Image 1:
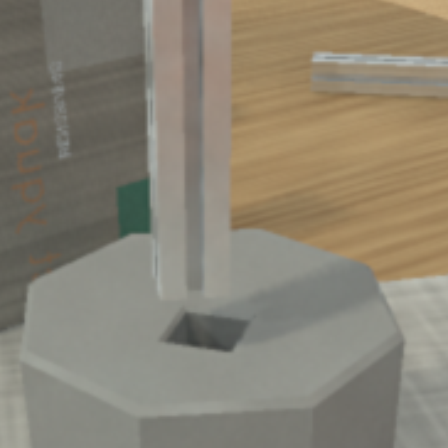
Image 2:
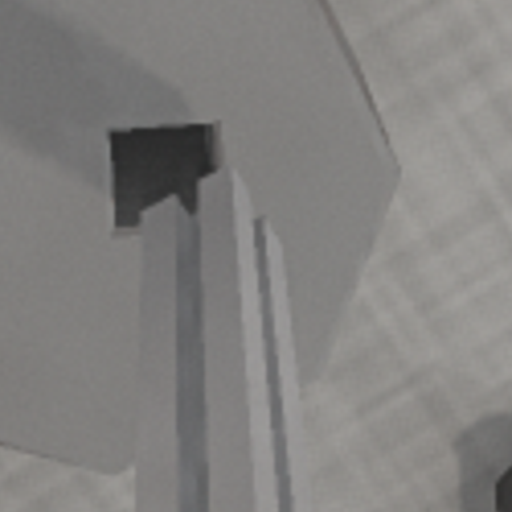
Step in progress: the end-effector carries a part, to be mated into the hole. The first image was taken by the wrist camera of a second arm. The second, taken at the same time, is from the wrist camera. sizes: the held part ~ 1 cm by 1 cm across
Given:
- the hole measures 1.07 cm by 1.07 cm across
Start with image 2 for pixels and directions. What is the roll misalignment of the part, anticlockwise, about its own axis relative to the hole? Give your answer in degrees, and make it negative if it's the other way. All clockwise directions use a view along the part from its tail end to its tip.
+27.0

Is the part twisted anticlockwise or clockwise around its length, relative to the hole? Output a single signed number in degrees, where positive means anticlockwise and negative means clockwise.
+27.0

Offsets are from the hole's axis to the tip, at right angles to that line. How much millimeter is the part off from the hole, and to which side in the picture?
4 mm to the right

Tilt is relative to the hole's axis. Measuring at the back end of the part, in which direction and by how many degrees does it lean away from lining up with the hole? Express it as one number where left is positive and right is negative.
+2.9°

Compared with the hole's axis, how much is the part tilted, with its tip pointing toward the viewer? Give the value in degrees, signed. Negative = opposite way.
+0.1

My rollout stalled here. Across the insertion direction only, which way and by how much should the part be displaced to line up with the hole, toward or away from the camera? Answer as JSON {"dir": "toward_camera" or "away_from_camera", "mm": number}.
{"dir": "toward_camera", "mm": 1}
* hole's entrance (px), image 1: [207, 328]
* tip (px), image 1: [190, 284]
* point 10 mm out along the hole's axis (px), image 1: [206, 270]
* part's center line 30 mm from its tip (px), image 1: [187, 77]
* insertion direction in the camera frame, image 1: [0.00, 0.82, 0.57]
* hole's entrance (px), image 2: [164, 178]
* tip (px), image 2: [212, 228]
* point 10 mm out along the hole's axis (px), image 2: [169, 222]
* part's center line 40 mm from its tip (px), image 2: [223, 463]
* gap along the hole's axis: 9 mm
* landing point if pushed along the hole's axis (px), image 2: [205, 186]
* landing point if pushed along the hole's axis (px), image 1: [192, 339]

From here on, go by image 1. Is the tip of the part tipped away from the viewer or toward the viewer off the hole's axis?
toward

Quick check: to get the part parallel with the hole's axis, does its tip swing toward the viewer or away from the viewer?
away

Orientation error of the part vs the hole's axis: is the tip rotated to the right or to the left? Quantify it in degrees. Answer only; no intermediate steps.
left, 0.7 degrees
